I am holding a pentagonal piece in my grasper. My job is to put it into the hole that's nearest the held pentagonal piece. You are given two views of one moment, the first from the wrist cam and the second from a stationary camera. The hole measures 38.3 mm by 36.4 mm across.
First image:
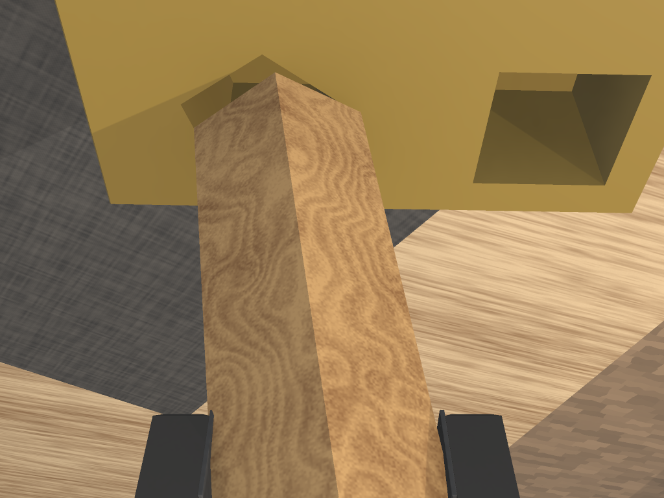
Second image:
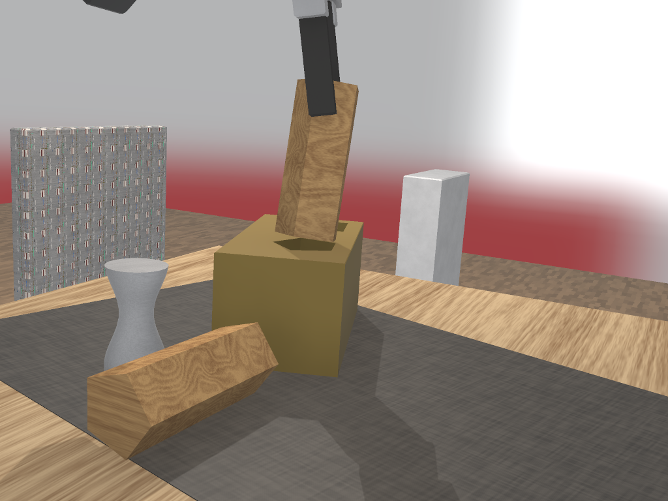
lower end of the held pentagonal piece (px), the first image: (279, 139)
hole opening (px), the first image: (265, 127)
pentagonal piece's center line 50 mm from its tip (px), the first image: (305, 324)
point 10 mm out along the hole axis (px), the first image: (263, 155)
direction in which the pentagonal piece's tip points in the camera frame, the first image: [-0.14, -0.80, 0.59]
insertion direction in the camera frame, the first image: [0.00, -0.75, 0.66]
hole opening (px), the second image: (306, 244)
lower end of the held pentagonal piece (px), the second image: (307, 236)
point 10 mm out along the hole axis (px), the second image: (307, 227)
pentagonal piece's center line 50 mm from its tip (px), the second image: (320, 152)
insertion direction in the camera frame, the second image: [-0.06, 0.98, 0.21]
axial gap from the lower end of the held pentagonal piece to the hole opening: 4.1 mm
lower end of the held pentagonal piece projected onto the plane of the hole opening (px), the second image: (307, 243)
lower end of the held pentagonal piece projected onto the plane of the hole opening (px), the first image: (280, 127)
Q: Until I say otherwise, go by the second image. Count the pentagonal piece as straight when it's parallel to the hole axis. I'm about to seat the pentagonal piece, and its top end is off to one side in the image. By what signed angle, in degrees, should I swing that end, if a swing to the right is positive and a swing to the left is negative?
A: -5°
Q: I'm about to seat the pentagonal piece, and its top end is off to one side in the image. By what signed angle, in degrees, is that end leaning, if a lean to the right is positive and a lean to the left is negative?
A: 5°
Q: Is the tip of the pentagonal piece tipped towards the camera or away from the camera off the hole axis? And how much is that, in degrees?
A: towards, 7 degrees
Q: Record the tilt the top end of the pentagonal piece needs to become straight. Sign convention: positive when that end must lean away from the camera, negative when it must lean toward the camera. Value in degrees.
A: -7°
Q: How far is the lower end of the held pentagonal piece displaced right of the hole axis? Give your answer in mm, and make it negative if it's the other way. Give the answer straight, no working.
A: 0.6
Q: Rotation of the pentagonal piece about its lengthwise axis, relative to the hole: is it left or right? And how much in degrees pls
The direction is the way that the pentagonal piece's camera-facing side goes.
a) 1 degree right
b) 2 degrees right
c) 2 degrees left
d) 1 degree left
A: b
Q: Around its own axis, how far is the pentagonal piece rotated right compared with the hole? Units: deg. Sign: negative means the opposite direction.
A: 2
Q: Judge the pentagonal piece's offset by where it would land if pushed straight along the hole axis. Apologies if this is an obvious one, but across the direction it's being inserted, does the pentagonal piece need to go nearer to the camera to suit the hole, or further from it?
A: nearer
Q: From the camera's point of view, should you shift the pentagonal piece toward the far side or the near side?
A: The near side
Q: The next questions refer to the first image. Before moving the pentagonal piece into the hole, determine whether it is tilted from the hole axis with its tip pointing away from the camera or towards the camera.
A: towards
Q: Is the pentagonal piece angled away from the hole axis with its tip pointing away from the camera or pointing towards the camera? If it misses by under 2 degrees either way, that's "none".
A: towards
